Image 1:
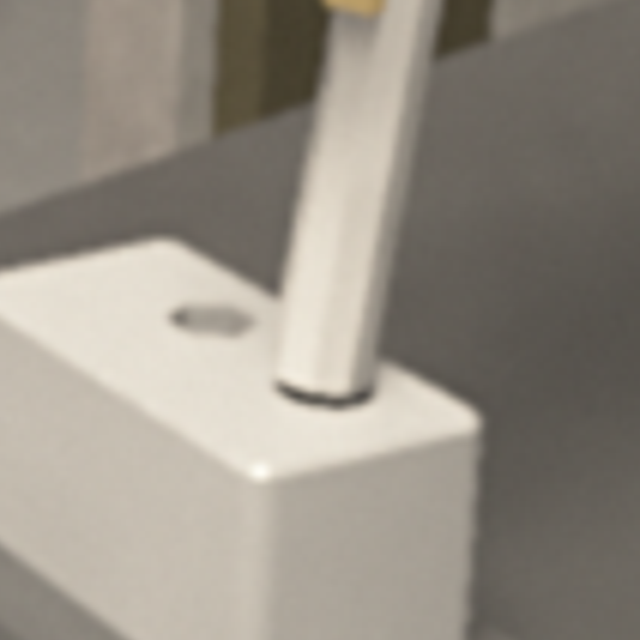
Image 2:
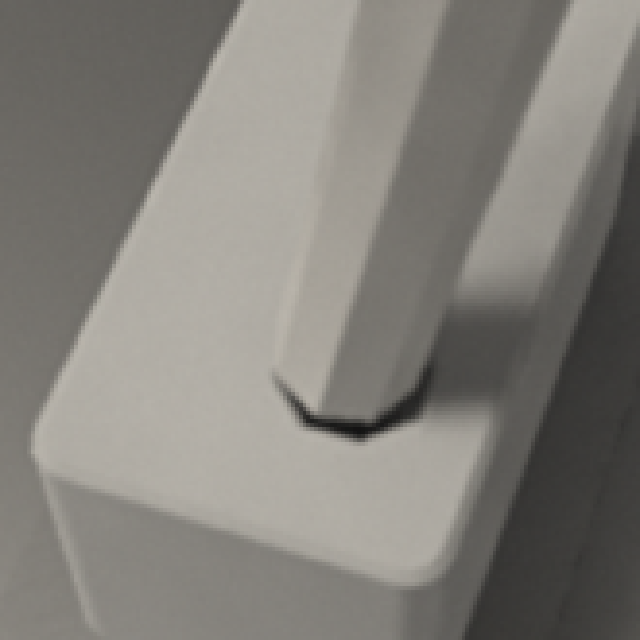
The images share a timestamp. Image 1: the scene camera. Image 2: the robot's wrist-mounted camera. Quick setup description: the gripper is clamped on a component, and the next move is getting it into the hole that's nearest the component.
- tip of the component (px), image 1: [317, 379]
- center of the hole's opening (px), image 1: [326, 387]
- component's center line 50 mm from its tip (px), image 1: [372, 84]
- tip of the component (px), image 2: [345, 356]
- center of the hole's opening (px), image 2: [356, 371]
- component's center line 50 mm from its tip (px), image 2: [448, 43]
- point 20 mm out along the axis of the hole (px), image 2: [356, 260]
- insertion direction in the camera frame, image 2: [0.02, 0.42, 0.91]
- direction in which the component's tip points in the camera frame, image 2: [-0.15, 0.38, 0.91]
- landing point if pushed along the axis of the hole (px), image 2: [345, 364]
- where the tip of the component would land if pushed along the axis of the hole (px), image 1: [317, 387]
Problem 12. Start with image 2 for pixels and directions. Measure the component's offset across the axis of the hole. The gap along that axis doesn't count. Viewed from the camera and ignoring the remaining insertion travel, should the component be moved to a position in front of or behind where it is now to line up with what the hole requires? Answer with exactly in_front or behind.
in_front
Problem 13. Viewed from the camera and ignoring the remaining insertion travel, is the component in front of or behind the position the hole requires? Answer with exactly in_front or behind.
behind
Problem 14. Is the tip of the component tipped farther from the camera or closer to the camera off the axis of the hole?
farther
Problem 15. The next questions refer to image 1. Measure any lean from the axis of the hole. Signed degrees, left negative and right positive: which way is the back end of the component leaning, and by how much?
+6.8°
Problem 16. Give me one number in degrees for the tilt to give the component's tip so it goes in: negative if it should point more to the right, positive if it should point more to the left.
-6.8°
